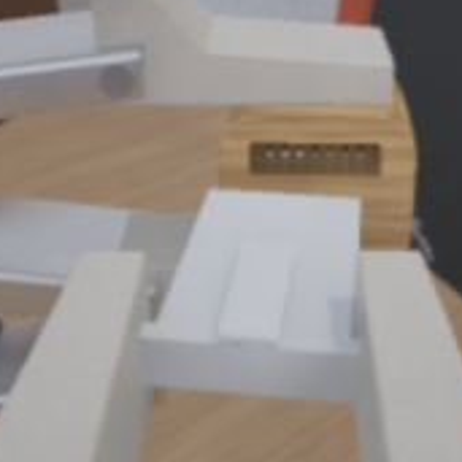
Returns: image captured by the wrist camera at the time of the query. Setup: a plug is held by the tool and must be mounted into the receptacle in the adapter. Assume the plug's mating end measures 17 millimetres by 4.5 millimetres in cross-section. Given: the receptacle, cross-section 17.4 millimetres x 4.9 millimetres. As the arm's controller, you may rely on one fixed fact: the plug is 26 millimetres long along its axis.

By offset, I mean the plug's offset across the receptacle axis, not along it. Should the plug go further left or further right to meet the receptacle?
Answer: right

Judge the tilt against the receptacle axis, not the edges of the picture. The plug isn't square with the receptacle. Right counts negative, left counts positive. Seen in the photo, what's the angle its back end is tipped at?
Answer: 5.3°

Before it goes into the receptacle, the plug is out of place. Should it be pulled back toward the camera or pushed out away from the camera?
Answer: Pushed out

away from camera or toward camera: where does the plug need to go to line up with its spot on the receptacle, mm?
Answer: away from camera, 2.5 mm

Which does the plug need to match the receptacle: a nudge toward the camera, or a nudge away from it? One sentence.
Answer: It needs a nudge away from the camera.
